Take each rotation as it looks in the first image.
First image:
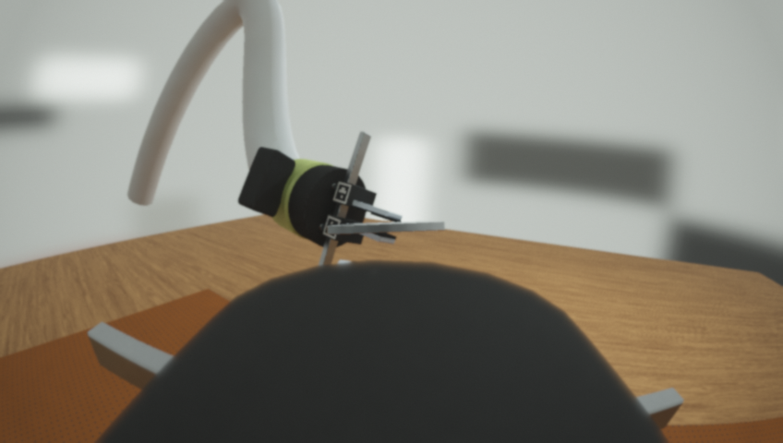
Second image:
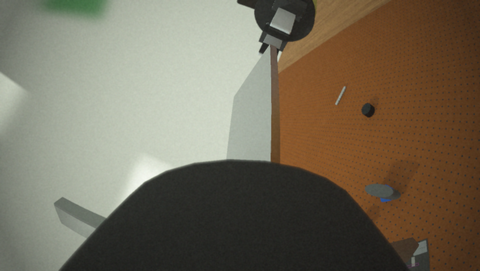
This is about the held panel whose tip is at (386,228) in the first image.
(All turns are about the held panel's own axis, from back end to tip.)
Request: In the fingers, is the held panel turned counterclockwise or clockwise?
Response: counterclockwise
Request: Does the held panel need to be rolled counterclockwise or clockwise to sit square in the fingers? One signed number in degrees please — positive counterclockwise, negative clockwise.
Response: -20
